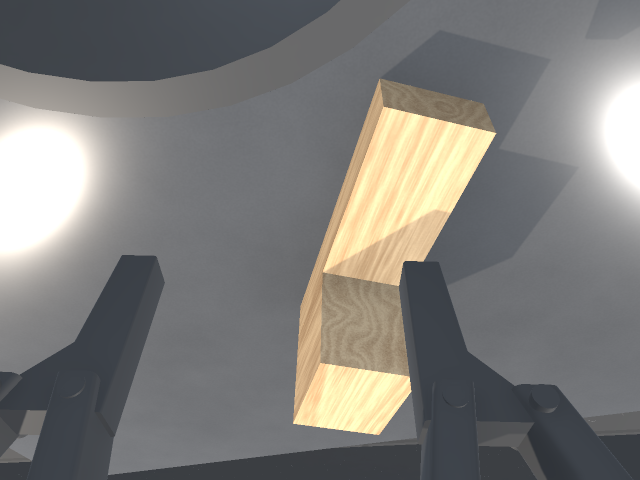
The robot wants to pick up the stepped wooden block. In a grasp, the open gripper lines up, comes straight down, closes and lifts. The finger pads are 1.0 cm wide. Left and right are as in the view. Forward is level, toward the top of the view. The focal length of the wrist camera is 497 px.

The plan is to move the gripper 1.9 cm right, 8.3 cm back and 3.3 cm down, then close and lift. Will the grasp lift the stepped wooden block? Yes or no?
No

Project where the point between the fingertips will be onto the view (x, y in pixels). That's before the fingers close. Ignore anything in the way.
(346, 353)

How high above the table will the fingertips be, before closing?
1.4 cm

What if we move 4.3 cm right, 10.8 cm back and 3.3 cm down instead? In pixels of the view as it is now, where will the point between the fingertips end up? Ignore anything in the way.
(400, 388)

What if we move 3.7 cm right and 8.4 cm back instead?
(401, 437)

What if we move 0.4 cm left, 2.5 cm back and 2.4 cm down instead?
(278, 268)

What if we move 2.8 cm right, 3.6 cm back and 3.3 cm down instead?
(380, 272)

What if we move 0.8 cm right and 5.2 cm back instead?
(315, 389)

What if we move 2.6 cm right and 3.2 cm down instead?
(385, 187)
